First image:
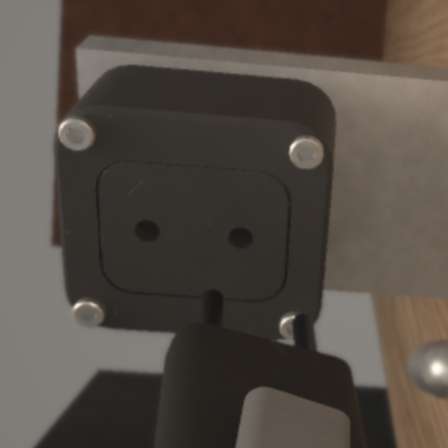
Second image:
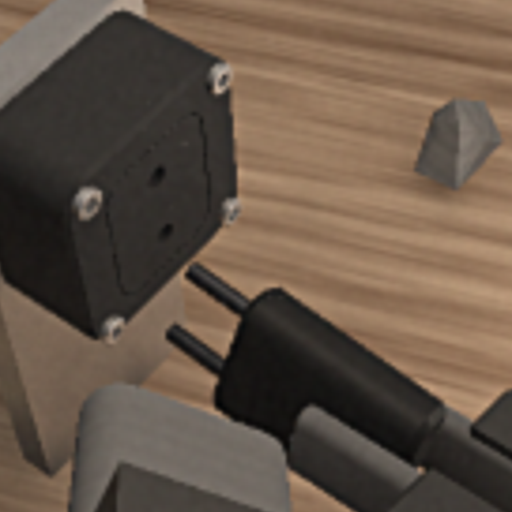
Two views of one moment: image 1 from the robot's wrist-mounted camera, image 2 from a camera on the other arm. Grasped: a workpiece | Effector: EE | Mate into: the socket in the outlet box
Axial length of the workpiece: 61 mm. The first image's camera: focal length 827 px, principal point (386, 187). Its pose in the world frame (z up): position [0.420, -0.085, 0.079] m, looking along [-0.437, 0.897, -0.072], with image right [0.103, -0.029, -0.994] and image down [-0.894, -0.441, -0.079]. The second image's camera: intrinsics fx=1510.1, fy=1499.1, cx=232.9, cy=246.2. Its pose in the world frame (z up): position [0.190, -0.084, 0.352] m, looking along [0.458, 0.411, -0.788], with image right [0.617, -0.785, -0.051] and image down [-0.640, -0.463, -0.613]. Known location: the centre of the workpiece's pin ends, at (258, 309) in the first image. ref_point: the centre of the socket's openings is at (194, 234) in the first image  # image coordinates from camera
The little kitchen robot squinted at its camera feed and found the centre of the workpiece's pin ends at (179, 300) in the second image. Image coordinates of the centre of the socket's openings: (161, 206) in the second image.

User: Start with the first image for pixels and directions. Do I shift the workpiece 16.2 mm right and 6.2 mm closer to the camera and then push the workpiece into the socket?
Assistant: Not yet. That move goes the wrong way. Swing the workpiece's rear end 8 degrees left, pivoting on its leading end. Roll it 18 degrees counterclockwise, as seen from its rear end. Shift the workpiece 16.2 mm left and 6.2 mm closer to the camera. Then push it straight in.
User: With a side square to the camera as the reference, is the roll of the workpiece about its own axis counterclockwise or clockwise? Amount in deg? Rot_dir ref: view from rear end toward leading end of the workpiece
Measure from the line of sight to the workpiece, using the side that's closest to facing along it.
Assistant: 22 degrees clockwise
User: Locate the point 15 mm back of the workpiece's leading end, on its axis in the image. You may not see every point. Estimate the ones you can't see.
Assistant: (260, 357)
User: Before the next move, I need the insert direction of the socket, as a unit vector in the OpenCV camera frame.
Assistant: [-0.03, -0.44, 0.90]
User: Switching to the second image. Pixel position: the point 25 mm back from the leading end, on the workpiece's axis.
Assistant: (271, 366)
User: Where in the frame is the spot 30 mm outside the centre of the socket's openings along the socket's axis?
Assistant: (273, 272)
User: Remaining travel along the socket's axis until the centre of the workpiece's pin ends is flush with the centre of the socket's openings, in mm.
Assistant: 11.3 mm
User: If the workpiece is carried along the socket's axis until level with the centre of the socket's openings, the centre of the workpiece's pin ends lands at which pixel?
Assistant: (139, 275)
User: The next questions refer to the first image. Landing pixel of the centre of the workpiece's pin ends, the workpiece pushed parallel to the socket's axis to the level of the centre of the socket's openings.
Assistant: (264, 278)
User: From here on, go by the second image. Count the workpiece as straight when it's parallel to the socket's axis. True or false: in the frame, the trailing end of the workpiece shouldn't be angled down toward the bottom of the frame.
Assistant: True
